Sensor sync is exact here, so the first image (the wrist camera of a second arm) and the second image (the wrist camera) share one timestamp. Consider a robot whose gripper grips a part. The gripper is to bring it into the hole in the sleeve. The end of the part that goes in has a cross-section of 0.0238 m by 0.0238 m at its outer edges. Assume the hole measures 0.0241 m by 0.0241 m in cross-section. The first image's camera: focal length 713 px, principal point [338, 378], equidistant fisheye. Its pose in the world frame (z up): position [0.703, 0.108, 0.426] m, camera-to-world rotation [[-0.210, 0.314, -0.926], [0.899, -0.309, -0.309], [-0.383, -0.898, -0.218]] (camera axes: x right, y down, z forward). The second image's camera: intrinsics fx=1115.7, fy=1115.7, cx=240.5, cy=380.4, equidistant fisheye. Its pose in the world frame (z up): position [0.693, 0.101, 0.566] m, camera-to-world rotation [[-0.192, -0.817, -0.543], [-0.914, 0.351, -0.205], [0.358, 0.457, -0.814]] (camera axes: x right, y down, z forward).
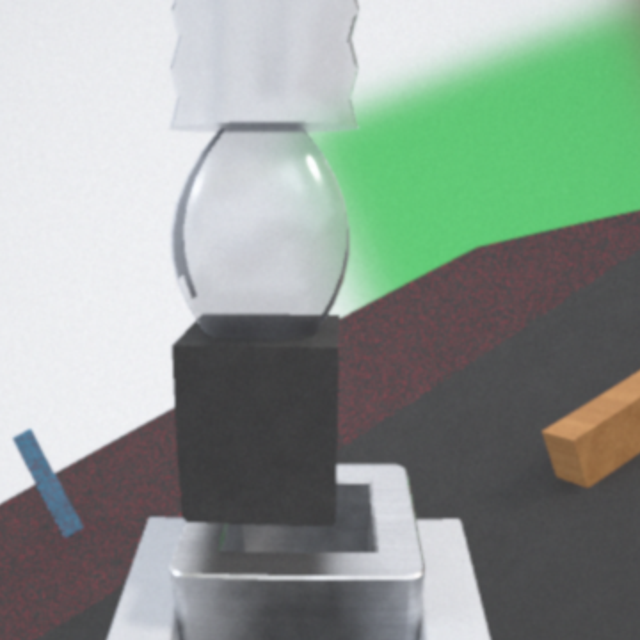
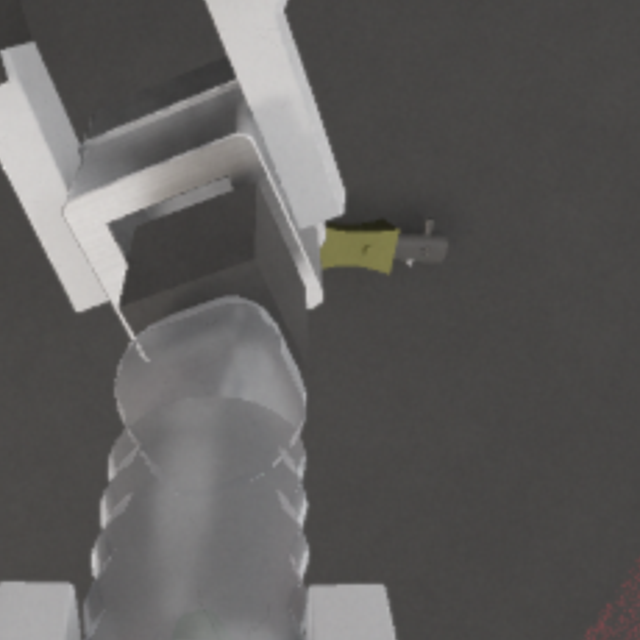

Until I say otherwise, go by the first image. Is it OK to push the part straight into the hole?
No. Tilt the part's tail end 3° toward the viewer, pivoting on its tip. Move the part 5.8 mm to the right and 0.6 mm toward the viewer. Then slide it straight in.
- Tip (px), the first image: [265, 493]
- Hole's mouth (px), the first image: [301, 512]
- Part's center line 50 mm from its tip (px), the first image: [262, 188]
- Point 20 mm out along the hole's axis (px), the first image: [298, 402]
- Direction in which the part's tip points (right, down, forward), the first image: [-0.02, 0.96, 0.28]
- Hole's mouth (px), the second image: [194, 255]
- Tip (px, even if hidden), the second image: [222, 253]
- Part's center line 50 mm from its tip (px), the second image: [209, 425]
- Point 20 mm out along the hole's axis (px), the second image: [186, 308]
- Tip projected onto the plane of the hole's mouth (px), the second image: [222, 244]
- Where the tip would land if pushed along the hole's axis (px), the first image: [266, 512]
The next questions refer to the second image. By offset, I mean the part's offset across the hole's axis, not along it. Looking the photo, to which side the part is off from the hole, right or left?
Right
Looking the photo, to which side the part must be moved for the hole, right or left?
Left
